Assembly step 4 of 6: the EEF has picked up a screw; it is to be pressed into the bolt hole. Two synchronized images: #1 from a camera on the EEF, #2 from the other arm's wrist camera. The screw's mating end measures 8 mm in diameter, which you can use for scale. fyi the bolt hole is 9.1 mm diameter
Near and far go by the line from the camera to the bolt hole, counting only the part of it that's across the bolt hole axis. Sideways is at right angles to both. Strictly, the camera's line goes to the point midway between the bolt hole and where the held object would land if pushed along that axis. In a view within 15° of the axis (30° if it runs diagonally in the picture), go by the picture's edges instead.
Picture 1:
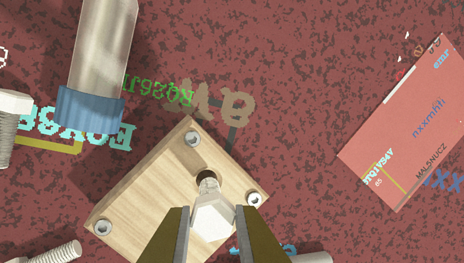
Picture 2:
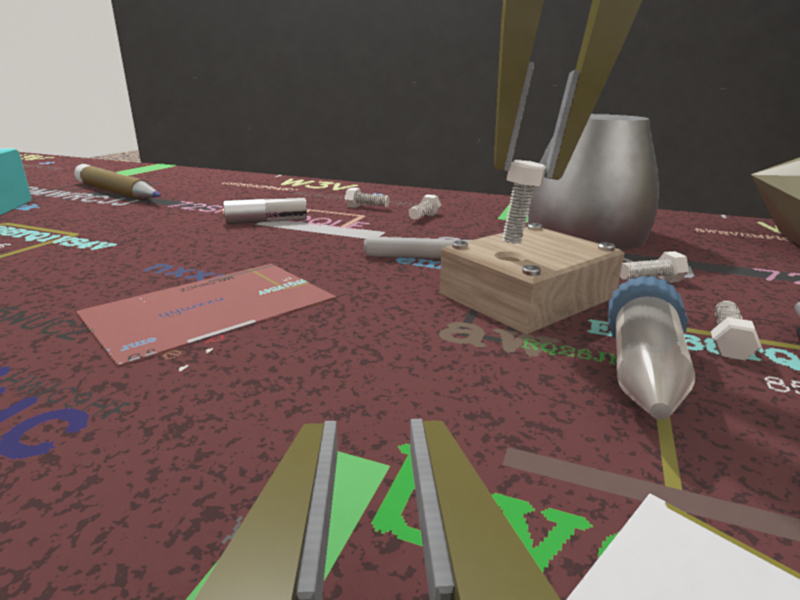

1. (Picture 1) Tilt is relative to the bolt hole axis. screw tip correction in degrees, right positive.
-6
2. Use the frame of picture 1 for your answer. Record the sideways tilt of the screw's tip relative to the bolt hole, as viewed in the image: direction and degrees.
Right, 6°
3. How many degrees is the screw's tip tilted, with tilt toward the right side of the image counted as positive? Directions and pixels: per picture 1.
6°
